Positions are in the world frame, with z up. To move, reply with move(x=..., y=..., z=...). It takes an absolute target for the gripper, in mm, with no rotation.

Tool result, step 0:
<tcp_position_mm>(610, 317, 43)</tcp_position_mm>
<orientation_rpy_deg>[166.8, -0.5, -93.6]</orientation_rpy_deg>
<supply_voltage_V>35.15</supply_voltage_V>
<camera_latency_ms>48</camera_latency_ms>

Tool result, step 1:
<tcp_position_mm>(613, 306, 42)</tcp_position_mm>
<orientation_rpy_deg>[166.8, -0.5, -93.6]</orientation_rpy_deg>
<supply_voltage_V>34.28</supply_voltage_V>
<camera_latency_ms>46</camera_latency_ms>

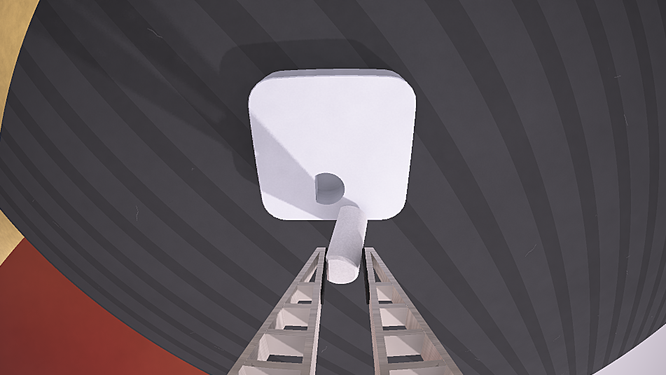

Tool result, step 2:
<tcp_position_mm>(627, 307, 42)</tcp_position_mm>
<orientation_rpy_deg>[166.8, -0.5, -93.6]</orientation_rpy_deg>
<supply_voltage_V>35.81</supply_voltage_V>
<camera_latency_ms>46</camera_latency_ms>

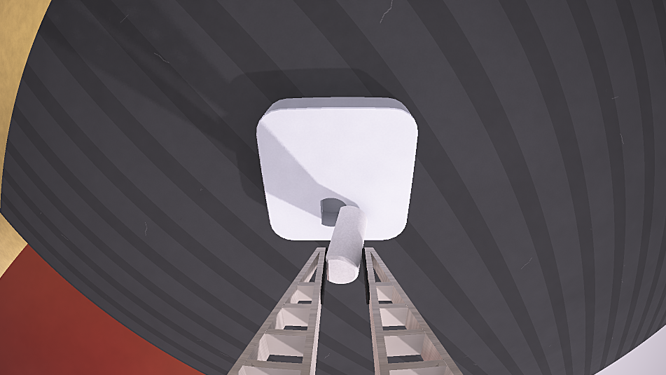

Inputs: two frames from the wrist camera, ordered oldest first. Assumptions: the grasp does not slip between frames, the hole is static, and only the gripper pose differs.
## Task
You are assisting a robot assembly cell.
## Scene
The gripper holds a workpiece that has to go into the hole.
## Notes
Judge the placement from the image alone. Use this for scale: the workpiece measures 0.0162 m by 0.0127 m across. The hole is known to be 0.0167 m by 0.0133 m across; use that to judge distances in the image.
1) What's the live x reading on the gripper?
627 mm

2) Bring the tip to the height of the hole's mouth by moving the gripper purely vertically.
move(x=627, y=307, z=41)

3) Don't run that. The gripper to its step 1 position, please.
move(x=613, y=306, z=42)

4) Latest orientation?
[166.8, -0.5, -93.6]
